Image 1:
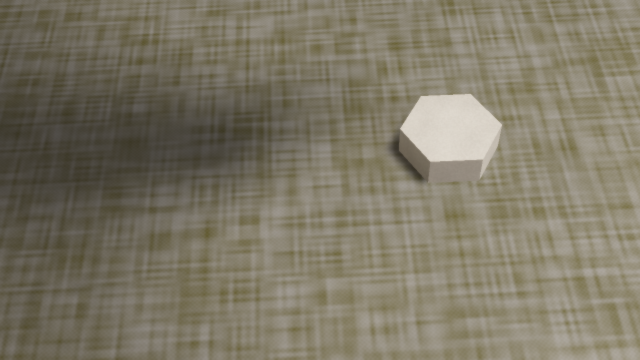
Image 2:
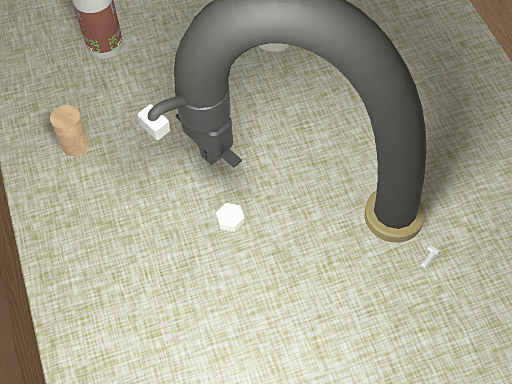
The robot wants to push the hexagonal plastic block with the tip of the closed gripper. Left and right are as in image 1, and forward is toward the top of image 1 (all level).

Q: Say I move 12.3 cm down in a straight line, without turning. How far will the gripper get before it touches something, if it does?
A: All the way
